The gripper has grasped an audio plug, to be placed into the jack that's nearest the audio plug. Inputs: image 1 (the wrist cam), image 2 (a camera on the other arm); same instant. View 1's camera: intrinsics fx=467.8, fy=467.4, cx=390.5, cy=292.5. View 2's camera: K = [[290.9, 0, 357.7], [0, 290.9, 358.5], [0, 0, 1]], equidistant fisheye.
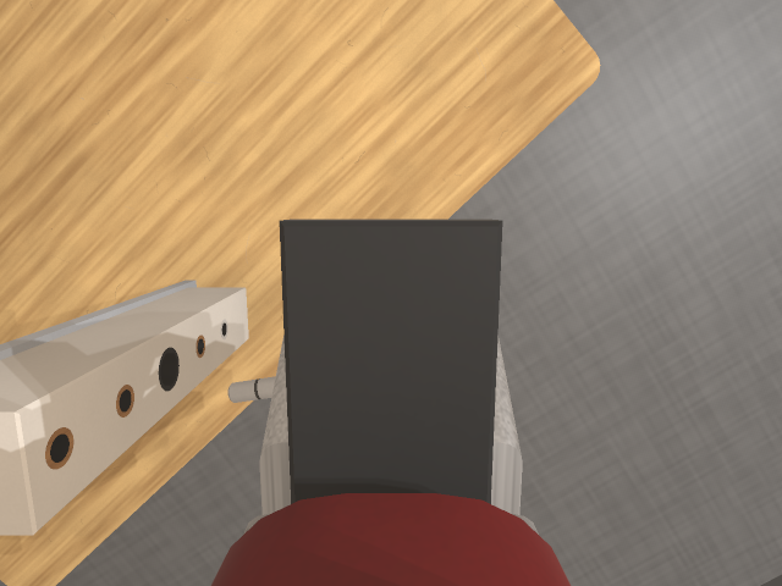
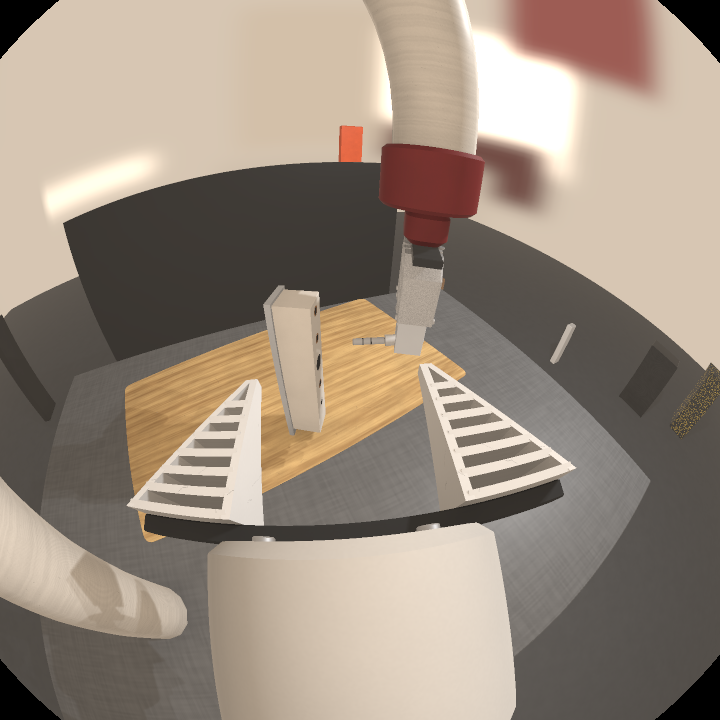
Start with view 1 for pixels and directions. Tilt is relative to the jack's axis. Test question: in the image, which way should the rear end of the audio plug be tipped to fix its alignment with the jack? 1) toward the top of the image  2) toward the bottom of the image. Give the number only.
2
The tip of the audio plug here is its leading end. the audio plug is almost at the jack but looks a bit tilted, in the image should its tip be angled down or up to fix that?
its tip should be angled up.
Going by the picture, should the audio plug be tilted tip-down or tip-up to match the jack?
tip-up
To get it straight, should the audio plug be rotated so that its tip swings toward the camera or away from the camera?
Toward the camera
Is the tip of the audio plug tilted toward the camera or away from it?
away
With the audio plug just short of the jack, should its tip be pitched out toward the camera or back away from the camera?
Out toward the camera
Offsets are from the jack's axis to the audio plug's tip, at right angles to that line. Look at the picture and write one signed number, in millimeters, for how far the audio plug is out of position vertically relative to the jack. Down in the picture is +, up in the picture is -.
-2.3 mm
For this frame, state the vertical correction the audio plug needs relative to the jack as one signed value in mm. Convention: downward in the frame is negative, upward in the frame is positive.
-2.3 mm
